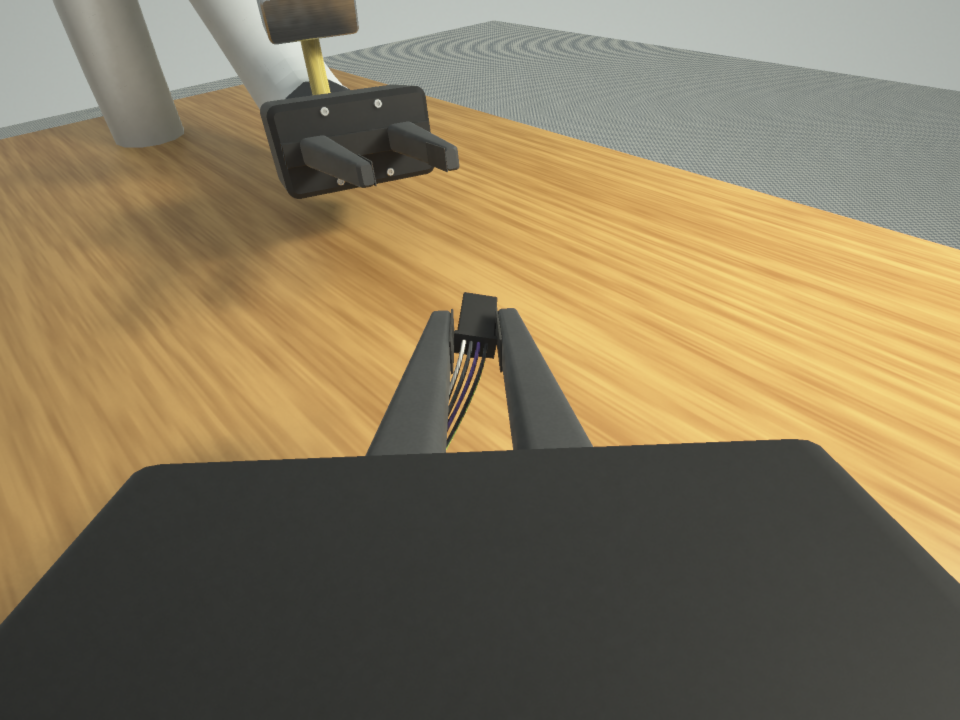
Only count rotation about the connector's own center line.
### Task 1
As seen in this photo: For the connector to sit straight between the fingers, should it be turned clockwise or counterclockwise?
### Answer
counterclockwise
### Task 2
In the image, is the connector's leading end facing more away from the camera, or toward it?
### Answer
away
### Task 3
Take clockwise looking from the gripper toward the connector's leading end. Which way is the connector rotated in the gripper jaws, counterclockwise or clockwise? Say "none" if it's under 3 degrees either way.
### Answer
clockwise
